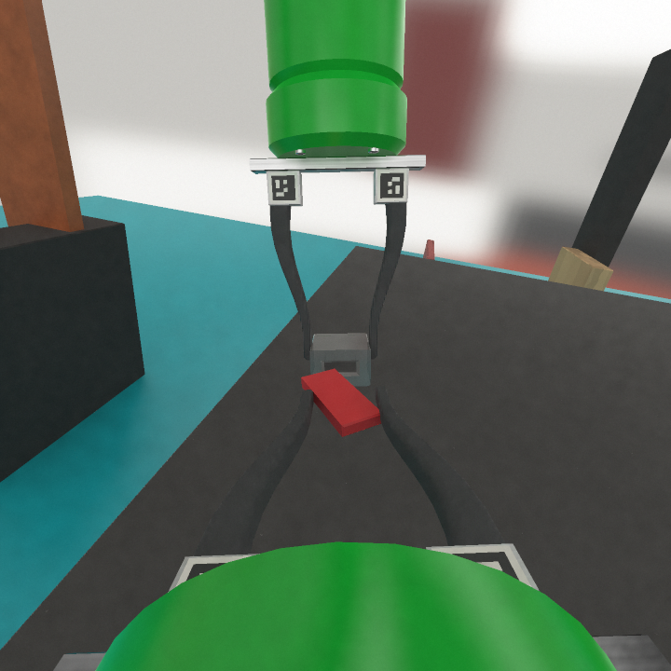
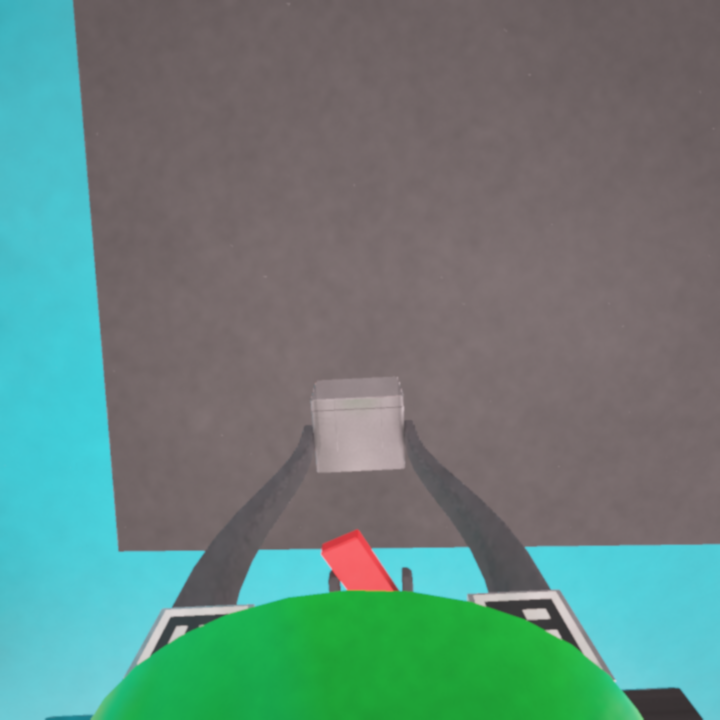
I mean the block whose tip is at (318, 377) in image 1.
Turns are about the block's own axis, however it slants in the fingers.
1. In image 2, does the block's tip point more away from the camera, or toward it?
toward

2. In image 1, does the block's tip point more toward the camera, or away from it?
away

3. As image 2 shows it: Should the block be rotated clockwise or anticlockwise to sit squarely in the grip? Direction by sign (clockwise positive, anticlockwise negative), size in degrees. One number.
+1
